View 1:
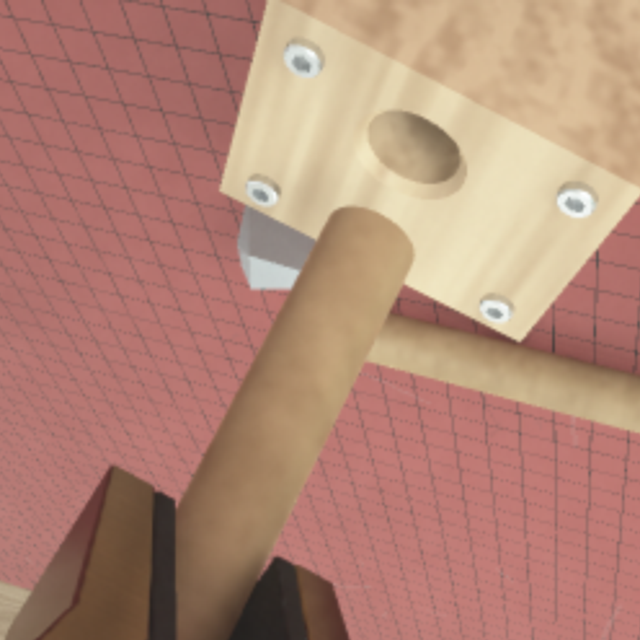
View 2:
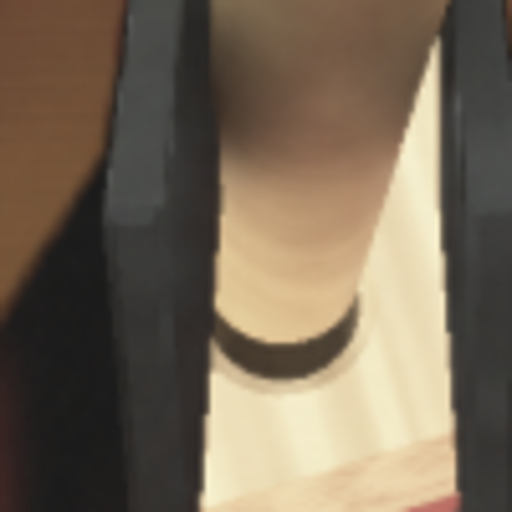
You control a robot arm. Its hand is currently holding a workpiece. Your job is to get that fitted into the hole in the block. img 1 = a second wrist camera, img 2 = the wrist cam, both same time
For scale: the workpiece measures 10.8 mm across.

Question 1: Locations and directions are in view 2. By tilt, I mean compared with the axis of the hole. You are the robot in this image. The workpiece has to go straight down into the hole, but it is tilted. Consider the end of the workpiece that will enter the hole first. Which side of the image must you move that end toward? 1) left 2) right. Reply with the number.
2
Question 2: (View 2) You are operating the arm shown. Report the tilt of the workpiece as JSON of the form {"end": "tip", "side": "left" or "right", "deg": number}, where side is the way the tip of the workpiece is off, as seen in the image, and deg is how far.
{"end": "tip", "side": "left", "deg": 2}
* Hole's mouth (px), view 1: (409, 156)
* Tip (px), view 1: (370, 241)
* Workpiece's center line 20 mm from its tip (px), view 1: (297, 384)
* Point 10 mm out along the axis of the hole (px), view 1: (378, 224)
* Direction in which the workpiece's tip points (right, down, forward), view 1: [0.40, -0.86, 0.32]
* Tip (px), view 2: (283, 266)
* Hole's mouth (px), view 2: (283, 301)
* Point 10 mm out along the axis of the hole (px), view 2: (282, 273)
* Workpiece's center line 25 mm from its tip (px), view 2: (297, 179)
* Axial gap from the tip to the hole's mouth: 12.4 mm
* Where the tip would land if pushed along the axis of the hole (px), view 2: (283, 301)
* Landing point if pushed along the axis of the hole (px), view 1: (409, 156)
